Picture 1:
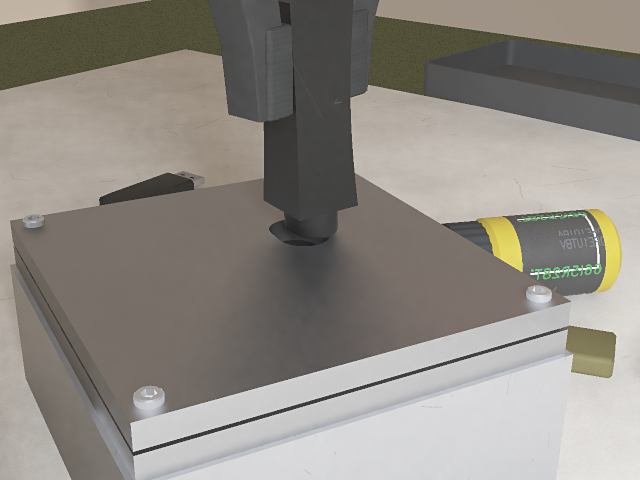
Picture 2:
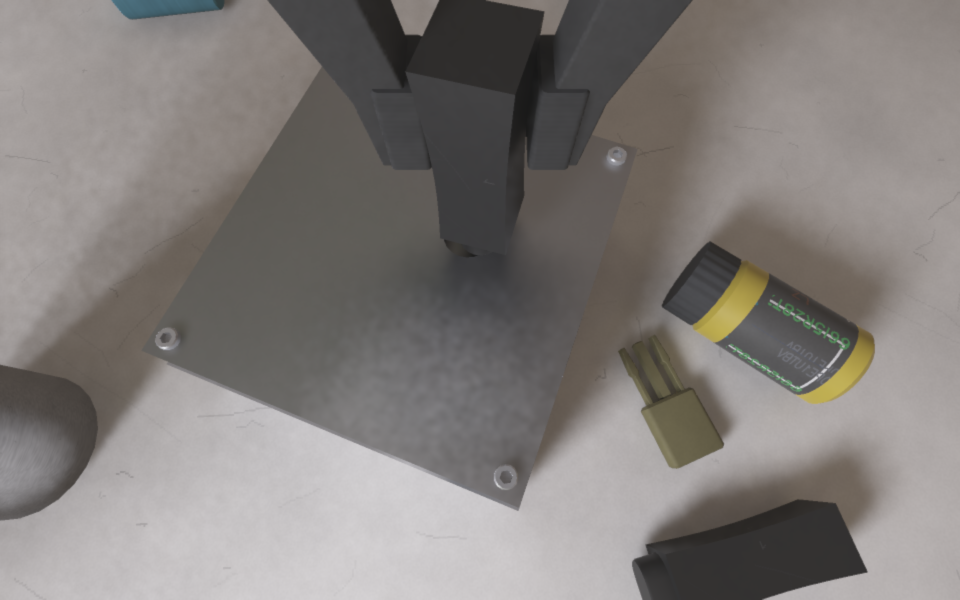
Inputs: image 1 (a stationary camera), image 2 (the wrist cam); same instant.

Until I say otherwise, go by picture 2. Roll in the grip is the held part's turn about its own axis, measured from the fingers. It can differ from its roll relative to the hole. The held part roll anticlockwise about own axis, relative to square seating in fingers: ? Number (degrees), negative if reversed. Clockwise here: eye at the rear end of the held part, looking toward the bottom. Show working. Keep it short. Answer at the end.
Across its bottom, its midline runs from (464,225) to (501,235)
Square in the fingers, that would run from (463,230) to (502,230)
So it's rolled about 17° clockwise
Answer: -17
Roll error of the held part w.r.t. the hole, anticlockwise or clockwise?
Anticlockwise
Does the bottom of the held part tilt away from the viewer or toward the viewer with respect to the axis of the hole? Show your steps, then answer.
Bottom at (483,230)
50 mm back along its center line: (479,102)
If it were straight, that would be at (484,110)
The difference has a component of 8.0 px away from the viewer
At about 4.12 px/mm, that's 8.0 / 4.12 = 1.9 mm
Its rear end leans asin(1.9 / 50) = 2° that way, so its bottom points toward the viewer
Answer: Toward
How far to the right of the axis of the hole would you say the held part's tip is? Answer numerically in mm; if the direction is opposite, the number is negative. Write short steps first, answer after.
Bottom at (483,230), hole at (471,227)
Gap along the axis ≈ 0.5 mm
Pushed straight in, it lands at (483,231)
Its miss has a component of 11.9 px to the right
Scale that way ≈ 3.38 px/mm
Offset = 11.9 / 3.38 = 3.5 mm
Answer: +3.5
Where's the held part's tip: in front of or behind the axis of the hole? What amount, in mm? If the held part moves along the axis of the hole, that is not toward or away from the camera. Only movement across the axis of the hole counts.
1.4 mm in front
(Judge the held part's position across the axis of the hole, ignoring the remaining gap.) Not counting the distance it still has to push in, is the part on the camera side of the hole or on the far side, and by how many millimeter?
On the camera side, 1.4 mm.
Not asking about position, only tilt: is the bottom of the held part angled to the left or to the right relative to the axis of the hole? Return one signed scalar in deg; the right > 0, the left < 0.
+1
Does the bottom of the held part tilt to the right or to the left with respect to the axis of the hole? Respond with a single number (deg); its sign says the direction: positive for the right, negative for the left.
+1
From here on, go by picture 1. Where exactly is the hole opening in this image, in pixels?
(299,232)
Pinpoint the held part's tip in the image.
(311,228)
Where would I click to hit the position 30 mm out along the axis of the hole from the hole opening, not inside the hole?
(299,128)
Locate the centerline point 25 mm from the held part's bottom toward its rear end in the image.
(307,142)
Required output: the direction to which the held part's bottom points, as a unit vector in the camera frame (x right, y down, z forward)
[0.03, 0.92, 0.39]
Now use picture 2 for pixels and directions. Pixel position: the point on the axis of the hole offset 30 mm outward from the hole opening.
(469,167)
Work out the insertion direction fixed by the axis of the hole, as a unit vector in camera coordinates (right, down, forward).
[0.00, 0.33, 0.94]
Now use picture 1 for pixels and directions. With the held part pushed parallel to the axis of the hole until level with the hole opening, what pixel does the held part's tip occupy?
(311,229)
